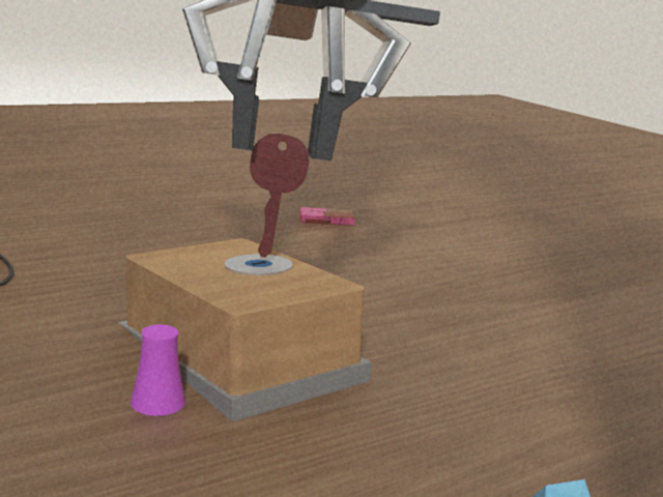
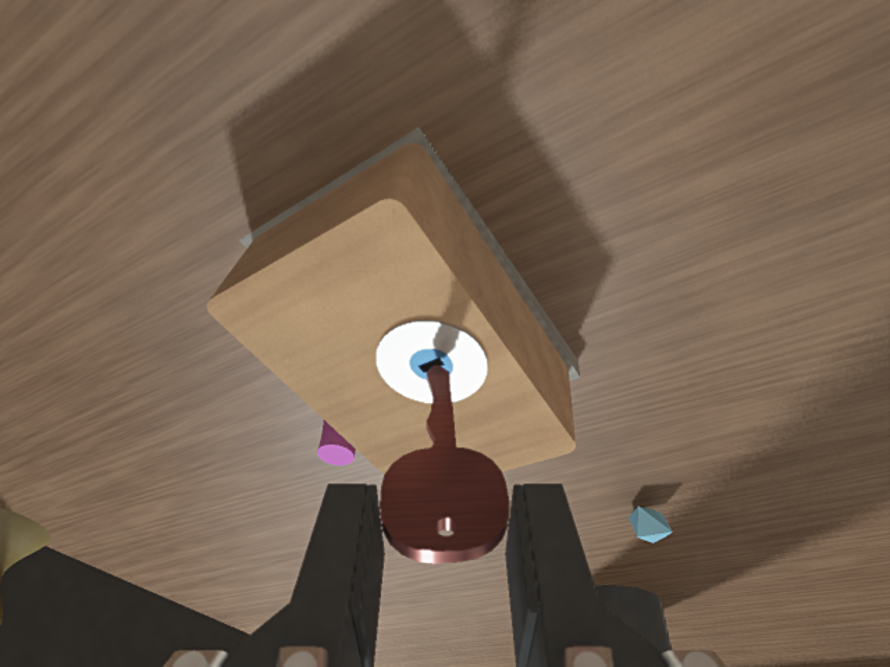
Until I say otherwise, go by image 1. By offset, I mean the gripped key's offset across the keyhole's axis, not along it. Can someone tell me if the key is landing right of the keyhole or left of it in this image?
It's landing right of it.
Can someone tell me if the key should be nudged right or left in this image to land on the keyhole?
It should be nudged left.
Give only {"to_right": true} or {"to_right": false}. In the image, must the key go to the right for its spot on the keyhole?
{"to_right": false}
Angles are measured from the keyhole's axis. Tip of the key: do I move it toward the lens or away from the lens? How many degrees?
Away from the lens, 6°
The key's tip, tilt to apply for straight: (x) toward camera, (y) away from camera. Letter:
y
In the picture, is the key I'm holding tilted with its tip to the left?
Yes
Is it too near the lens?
No
